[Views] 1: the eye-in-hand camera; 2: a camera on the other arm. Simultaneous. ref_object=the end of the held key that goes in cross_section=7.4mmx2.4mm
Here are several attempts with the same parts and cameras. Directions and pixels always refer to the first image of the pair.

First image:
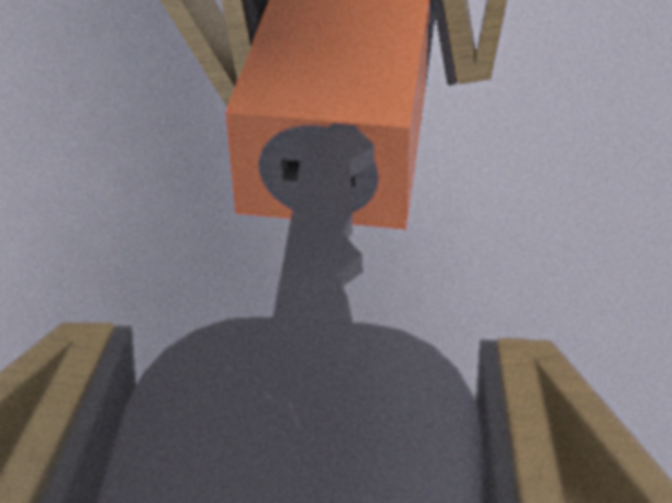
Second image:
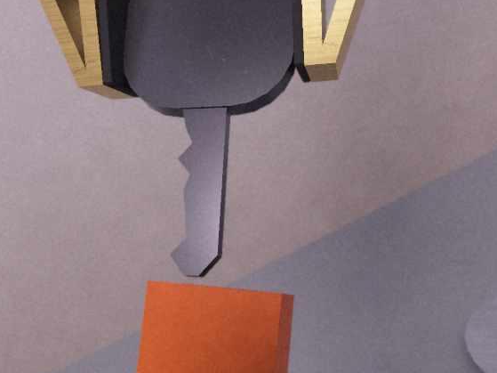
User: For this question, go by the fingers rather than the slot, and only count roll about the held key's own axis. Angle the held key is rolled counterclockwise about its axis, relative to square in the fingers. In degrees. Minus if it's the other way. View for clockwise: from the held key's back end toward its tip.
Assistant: 0
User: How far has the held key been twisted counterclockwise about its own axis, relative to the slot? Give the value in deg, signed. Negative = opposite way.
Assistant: 0
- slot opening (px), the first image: (318, 172)
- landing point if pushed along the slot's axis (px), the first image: (345, 124)

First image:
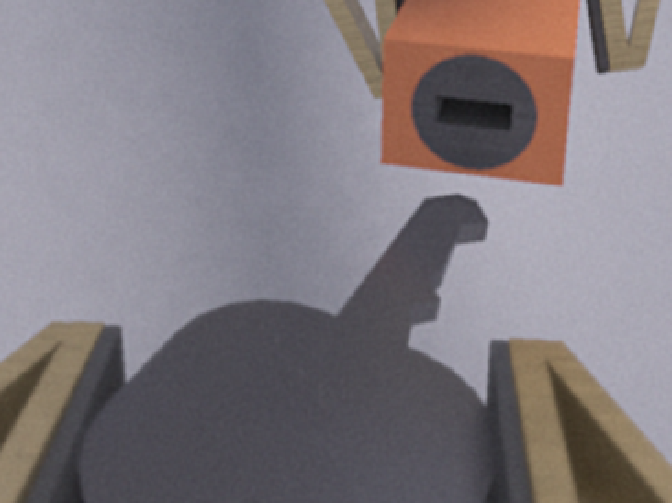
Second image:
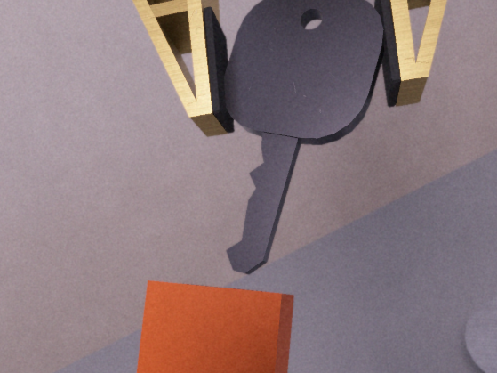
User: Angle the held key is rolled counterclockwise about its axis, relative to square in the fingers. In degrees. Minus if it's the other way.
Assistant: -8
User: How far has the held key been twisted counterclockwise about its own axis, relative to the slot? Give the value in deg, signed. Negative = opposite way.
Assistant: -8
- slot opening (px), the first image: (473, 113)
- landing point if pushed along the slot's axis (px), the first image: (468, 192)
